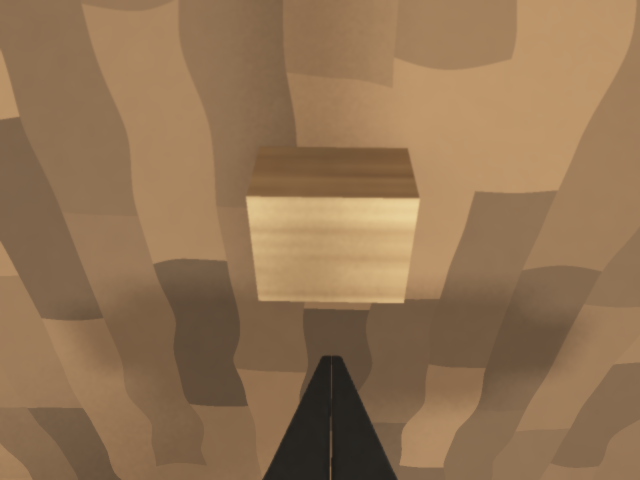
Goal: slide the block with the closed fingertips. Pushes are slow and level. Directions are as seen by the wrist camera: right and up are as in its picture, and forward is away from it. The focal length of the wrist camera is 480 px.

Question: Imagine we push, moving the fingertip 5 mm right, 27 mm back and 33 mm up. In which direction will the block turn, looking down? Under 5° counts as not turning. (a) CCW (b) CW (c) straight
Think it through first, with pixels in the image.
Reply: The push goes from (331, 363) to (358, 228).
In the image, it goes mostly up.
The center of mass is at (332, 225). Projected to the push's height, it's at (331, 233).
The push's line passes right of the center of mass.
Pushing up, right of the center of mass, turns it counterclockwise.
Answer: a
